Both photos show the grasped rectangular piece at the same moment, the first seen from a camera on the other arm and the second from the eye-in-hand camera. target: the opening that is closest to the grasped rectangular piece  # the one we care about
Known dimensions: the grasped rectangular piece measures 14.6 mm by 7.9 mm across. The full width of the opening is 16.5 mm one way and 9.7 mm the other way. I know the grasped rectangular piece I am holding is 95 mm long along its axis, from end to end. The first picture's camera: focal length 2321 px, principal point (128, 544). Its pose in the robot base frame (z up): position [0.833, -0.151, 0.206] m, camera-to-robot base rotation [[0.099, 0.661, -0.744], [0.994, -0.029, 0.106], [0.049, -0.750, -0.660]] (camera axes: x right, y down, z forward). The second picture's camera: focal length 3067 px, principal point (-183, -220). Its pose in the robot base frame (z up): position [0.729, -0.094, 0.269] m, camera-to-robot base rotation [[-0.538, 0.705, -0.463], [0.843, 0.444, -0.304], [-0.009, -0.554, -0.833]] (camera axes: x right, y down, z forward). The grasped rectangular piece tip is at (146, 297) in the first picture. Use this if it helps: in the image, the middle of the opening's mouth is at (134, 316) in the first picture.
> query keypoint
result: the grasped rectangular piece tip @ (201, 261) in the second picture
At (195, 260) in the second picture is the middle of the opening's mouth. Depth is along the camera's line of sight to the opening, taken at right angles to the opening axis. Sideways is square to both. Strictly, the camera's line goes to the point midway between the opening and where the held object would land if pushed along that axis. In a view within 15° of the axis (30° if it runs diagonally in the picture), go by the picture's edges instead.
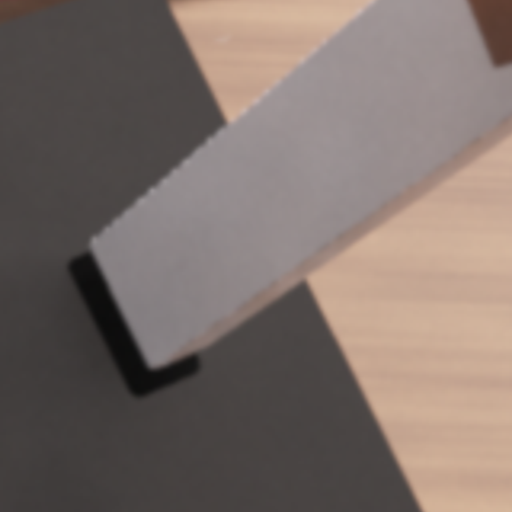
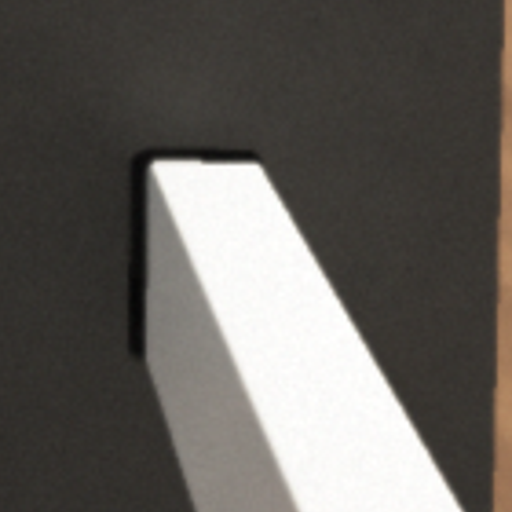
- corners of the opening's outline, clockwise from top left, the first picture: (63, 261), (136, 232), (205, 370), (133, 401)
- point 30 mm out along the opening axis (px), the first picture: (269, 212)
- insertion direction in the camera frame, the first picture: [-0.42, 0.24, 0.87]
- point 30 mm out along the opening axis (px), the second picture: (248, 377)
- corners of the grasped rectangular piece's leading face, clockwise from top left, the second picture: (154, 168), (250, 168), (247, 353), (152, 353)
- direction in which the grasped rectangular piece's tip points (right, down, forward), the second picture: [0.01, -0.09, 1.00]
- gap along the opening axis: 0.004 m
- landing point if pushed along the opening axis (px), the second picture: (195, 248)
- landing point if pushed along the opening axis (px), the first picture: (131, 309)
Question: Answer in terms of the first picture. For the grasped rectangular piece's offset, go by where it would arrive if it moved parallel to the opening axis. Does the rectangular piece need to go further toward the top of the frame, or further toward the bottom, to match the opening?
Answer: Further toward the bottom
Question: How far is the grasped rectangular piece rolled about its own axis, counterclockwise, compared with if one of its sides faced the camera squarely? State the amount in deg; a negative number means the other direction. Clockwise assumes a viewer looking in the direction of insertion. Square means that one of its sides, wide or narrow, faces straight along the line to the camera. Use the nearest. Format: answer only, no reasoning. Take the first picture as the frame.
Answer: -13
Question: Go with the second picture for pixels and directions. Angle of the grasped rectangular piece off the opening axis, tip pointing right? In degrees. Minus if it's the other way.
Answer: 0
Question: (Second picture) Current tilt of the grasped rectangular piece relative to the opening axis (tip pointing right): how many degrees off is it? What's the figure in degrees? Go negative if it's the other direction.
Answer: 0
